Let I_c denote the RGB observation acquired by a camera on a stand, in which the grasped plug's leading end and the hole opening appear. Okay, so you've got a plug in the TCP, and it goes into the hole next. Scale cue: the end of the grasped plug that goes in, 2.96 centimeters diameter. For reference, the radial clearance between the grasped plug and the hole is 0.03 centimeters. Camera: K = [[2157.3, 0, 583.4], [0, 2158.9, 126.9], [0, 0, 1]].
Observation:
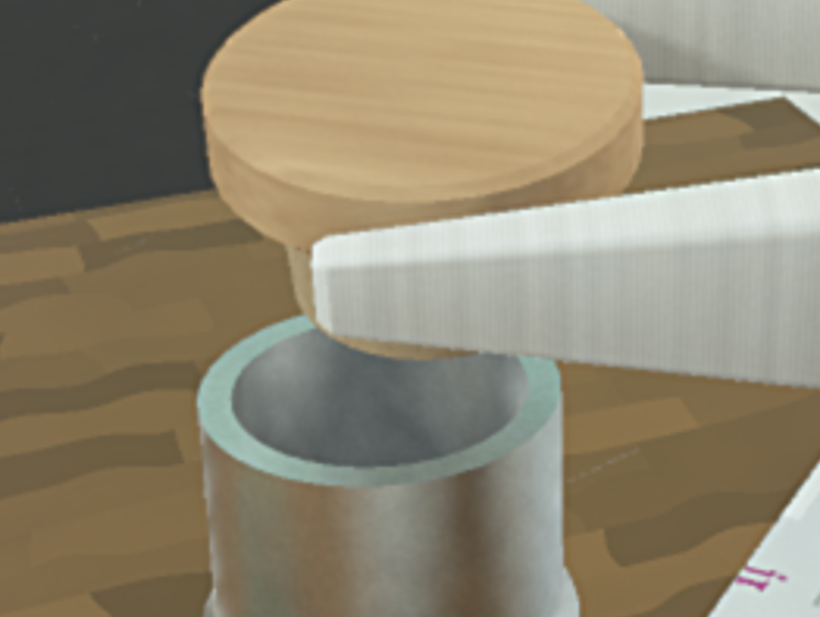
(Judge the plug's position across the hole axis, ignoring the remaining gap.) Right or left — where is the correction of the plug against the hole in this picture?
Left
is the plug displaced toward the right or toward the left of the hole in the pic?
toward the right
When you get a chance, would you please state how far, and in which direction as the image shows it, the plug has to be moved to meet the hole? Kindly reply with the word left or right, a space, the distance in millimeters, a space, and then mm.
left 5.8 mm
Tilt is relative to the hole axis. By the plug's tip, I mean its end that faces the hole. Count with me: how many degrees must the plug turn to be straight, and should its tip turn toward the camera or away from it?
9.2 degrees, toward the camera.
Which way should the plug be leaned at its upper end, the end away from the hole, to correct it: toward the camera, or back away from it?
Back away from it
